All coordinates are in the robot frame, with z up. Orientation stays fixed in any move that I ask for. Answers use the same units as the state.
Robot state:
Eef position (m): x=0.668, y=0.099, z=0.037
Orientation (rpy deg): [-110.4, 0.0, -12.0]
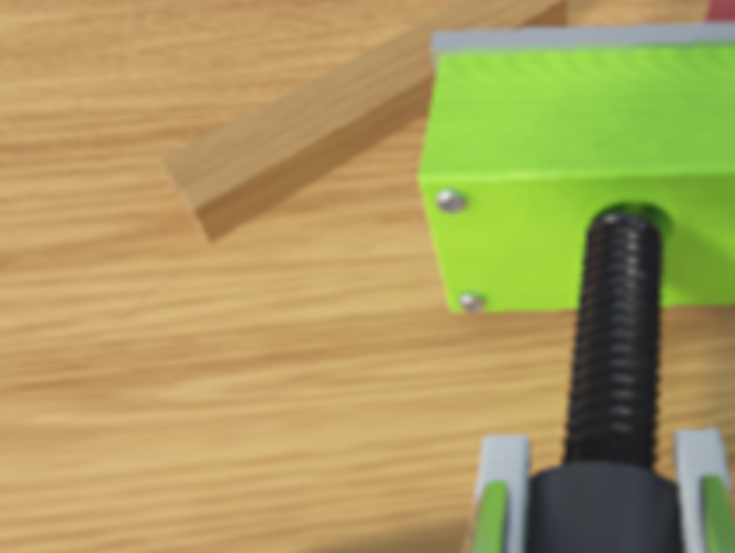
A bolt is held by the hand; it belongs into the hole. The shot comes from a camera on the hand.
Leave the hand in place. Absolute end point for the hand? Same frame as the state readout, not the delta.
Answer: x=0.668, y=0.099, z=0.037
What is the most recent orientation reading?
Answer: [-110.4, 0.0, -12.0]
